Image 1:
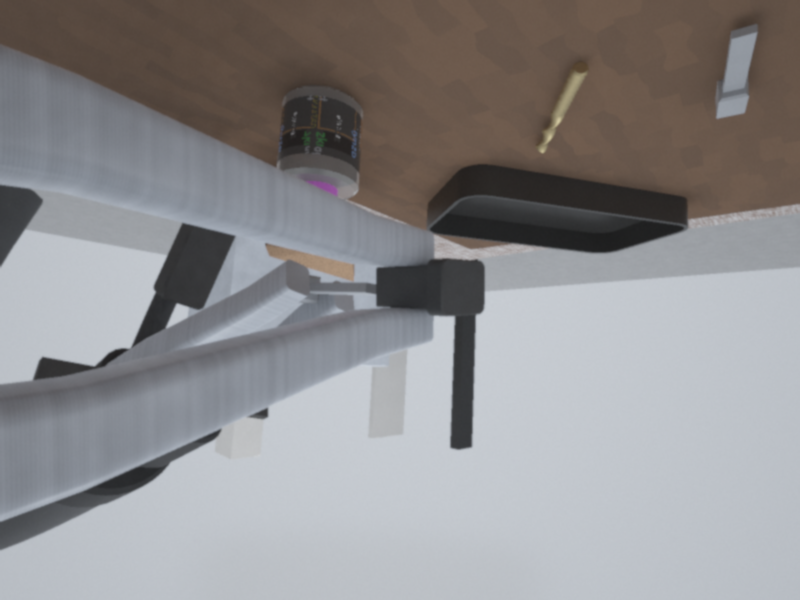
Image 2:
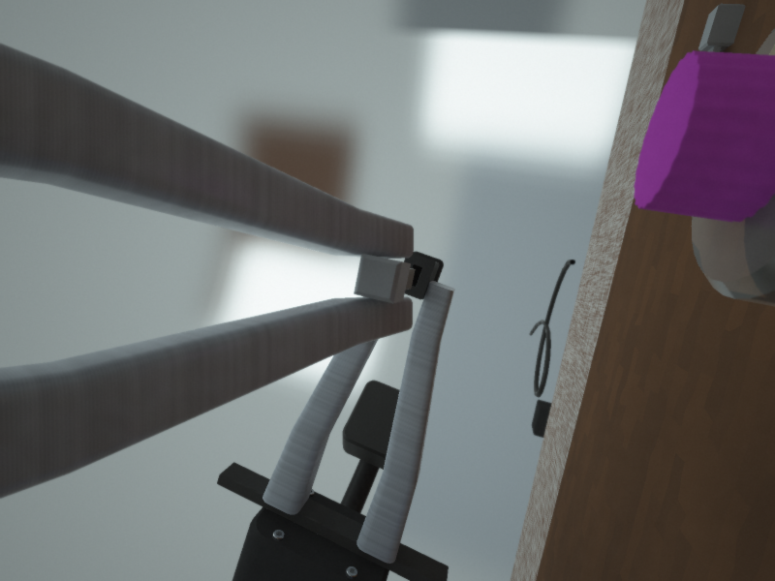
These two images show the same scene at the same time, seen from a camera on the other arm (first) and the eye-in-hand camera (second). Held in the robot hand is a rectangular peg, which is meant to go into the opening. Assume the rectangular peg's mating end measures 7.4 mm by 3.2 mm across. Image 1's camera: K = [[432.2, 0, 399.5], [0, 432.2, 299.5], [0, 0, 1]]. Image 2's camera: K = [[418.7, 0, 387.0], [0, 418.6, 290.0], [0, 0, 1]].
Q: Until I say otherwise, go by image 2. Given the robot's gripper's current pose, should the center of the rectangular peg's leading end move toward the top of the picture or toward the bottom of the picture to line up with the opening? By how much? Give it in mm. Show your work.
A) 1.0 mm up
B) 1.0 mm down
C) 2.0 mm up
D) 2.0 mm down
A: Leading end at [408, 278], opening at [414, 275]
Gap along the axis ≈ 7.9 mm
Pushed straight in, it lands at [411, 278]
Its miss has a component of 2.6 px toward the bottom of the picture
Scale that way ≈ 2.6 px/mm
Offset = 2.6 / 2.6 = 1.0 mm
Final answer: A

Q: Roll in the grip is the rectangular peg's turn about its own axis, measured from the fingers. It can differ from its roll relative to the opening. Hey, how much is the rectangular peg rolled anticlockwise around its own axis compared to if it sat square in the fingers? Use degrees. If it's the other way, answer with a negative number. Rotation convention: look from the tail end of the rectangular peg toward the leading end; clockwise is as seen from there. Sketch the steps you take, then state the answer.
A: Across its leading end, its midline runs from [406, 288] to [410, 268]
Square in the fingers, that would run from [408, 288] to [408, 268]
So it's rolled about 11° clockwise
Final answer: -11
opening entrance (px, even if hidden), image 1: [395, 287]
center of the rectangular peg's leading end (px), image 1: [374, 289]
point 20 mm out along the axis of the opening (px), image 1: [353, 286]
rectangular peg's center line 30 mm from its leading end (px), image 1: [319, 288]
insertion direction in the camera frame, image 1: [0.71, 0.03, -0.70]
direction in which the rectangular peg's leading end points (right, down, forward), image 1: [0.71, 0.03, -0.71]
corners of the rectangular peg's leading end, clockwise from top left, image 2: [406, 267], [415, 269], [411, 289], [402, 287]
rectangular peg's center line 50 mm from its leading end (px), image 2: [379, 278]
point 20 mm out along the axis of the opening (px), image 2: [406, 275]
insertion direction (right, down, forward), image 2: [0.20, -0.03, 0.98]
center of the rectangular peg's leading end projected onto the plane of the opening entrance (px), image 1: [392, 289]

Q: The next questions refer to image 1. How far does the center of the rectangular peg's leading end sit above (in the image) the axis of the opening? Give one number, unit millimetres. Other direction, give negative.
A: -0.7
